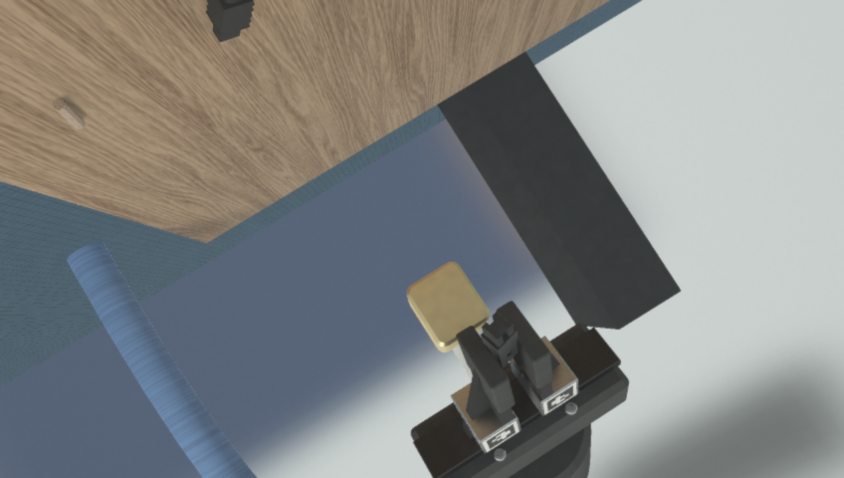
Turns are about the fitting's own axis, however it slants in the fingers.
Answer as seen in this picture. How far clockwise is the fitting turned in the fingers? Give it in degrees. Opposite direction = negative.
-14

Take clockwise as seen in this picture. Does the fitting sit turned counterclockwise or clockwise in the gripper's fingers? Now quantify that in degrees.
Counterclockwise, 14°
